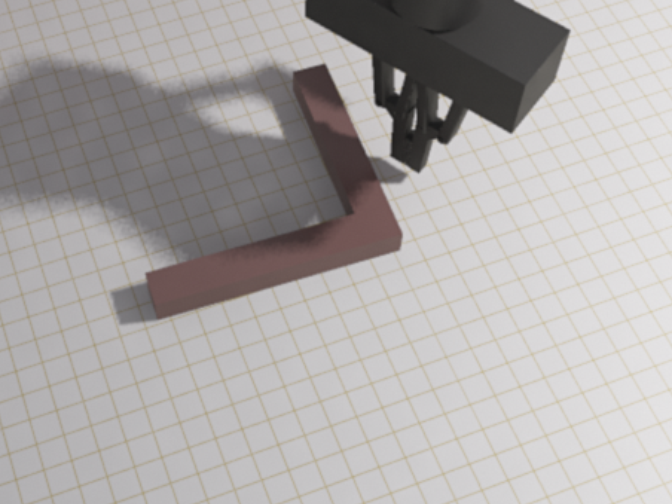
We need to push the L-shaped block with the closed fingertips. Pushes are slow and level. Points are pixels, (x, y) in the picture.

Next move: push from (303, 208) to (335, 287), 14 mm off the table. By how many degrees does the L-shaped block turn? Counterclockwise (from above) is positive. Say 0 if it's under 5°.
0
